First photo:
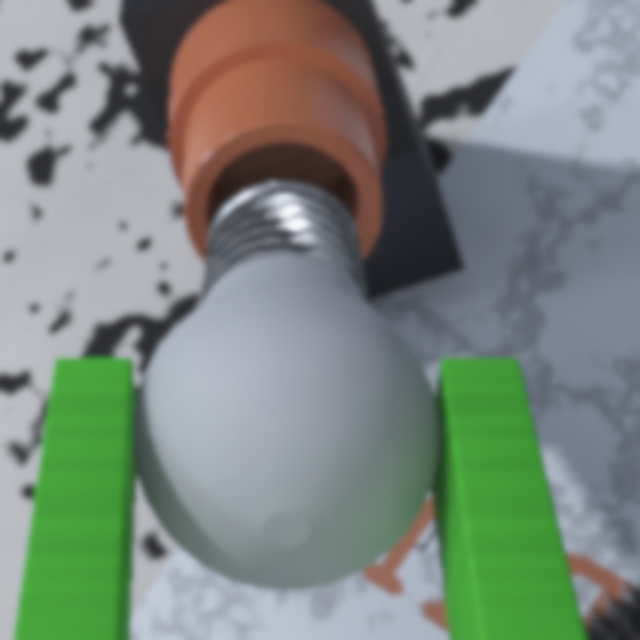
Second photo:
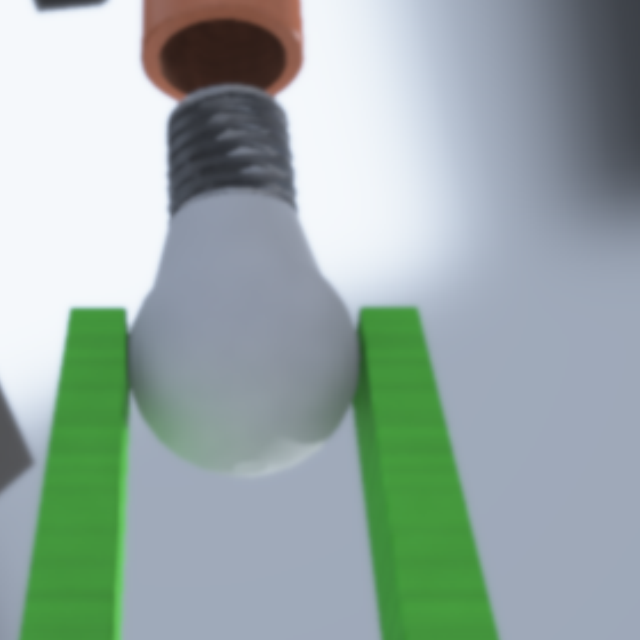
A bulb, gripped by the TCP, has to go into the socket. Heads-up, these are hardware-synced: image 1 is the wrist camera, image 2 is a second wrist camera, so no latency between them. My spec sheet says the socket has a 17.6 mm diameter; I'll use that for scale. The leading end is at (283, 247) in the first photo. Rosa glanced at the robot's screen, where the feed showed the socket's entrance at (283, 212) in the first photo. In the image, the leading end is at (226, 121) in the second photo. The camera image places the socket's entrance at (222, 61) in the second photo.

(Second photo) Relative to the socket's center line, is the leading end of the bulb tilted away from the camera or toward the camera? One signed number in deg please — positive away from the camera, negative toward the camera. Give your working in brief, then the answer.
If it were straight, the bulb would be seen about 53° from end-on
It's seen about 53° from end-on
Its rear end leans 53 - 53 = 0°
Answer: 0
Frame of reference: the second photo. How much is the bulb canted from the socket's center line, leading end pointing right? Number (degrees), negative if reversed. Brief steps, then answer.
Leading end at (226, 121)
30 mm back along its center line: (240, 322)
If it were straight, that would be at (231, 322)
The difference has a component of 8.8 px right
At about 8.34 px/mm, that's 8.8 / 8.34 = 1.1 mm
Its rear end leans asin(1.1 / 30) = 2° that way, so its leading end points left
Answer: -2
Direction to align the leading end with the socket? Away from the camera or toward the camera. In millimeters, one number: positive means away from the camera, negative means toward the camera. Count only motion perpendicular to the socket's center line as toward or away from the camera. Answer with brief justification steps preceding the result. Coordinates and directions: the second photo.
The second photo: leading end at (226, 121), socket at (222, 61)
The first photo: leading end at (283, 247), socket at (283, 212)
Let g be the gap along the axis, d the offset away from the second photo's camera, and s the offset to the right in the second photo
s ≈ 0.4 mm
In the second photo it looks 7.9 mm out along the axis: 0.77 g + 0.64 d = 7.9
In the first photo it looks 3.8 mm out along the axis: 0.46 g - 0.89 d - 0.05 s = 3.8
Solving: g = 9.7 mm, d = 0.7 mm
Answer: -0.7
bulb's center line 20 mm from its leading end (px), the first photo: (284, 346)
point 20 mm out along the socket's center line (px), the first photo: (291, 302)
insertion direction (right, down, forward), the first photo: [0.00, -0.50, 0.87]
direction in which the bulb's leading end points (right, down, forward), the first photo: [0.04, -0.50, 0.87]
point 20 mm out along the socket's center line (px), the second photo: (225, 183)
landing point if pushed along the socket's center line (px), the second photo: (225, 65)
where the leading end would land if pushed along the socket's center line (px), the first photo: (279, 206)
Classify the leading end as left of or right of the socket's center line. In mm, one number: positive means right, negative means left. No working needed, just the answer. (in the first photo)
-0.4
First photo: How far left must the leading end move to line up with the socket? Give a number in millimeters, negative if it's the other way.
-0.4
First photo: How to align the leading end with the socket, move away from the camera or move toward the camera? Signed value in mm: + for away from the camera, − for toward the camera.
0.7
